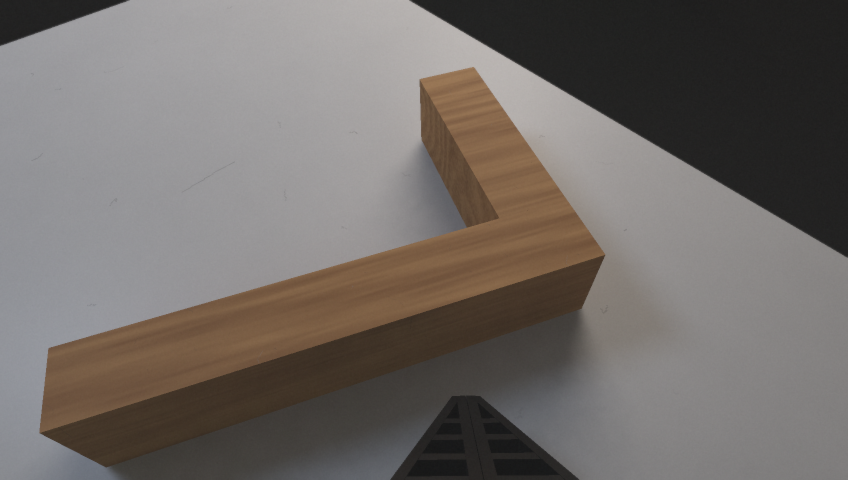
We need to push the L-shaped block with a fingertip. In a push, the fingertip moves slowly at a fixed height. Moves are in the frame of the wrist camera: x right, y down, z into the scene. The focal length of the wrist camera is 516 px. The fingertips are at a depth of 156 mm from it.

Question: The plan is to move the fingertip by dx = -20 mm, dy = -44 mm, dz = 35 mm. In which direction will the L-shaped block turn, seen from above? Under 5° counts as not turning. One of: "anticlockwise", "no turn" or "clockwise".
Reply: no turn

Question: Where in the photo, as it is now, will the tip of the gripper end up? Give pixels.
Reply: (405, 263)

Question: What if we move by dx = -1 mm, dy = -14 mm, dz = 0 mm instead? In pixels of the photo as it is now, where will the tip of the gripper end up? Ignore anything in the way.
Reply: (461, 368)

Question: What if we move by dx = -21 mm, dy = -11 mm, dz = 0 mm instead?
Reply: (397, 379)
